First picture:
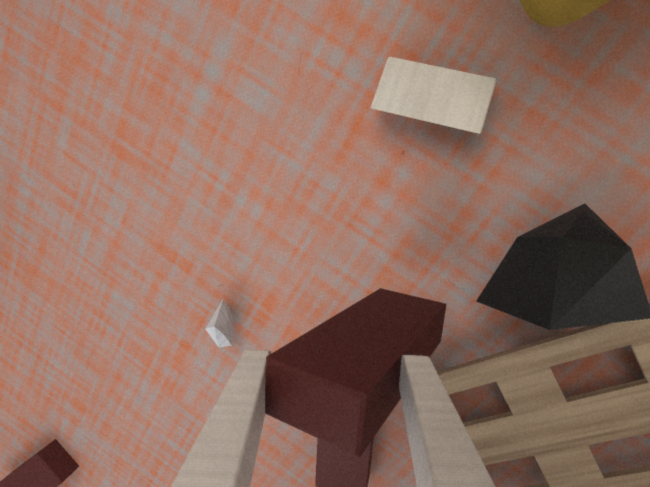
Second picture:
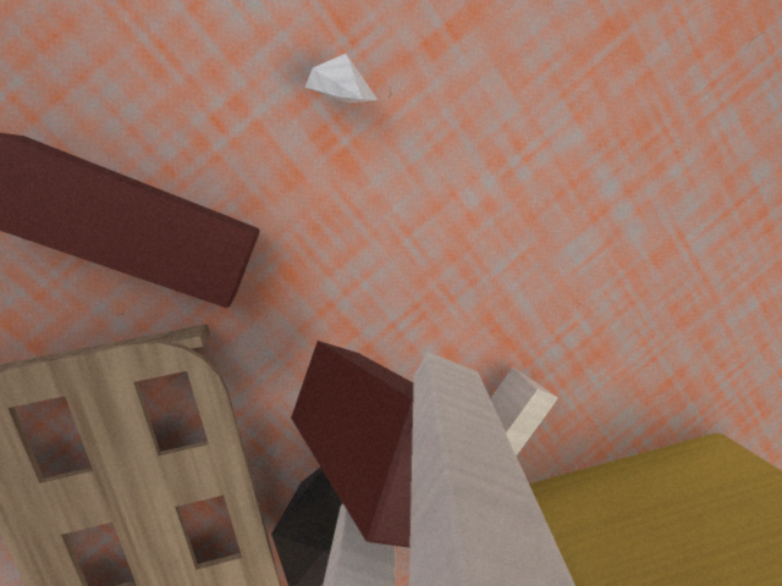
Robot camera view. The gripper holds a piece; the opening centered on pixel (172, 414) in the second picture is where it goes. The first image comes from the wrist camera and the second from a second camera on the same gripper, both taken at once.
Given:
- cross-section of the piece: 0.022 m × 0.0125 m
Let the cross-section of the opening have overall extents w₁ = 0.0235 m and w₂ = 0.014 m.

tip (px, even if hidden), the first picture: [410, 313]
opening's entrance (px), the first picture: [471, 407]
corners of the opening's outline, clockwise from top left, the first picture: [431, 399], [496, 381], [513, 415], [448, 430]
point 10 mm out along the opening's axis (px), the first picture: [473, 427]
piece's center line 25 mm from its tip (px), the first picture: [382, 338]
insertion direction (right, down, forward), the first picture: [0.27, -0.28, 0.92]
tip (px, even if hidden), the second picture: [324, 383]
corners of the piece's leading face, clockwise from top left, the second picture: [318, 343], [354, 354], [331, 424], [293, 415]
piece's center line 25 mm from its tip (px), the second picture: [352, 409]
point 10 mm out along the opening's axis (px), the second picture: [162, 433]
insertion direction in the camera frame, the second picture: [-0.18, -0.24, 0.95]
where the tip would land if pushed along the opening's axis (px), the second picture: [323, 375]
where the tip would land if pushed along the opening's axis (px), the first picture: [411, 305]
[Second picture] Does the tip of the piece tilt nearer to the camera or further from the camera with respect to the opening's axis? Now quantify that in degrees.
13° further
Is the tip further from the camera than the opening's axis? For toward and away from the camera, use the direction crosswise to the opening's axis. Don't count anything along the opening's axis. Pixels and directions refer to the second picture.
no
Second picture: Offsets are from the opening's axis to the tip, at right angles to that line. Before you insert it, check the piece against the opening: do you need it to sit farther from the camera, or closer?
Farther
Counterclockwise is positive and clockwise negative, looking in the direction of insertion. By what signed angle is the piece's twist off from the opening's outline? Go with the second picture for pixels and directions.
-32°
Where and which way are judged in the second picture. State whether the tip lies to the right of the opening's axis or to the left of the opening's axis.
right
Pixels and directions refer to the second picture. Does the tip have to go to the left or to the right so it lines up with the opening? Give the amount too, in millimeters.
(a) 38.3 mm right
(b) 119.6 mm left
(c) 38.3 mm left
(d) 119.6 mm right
c
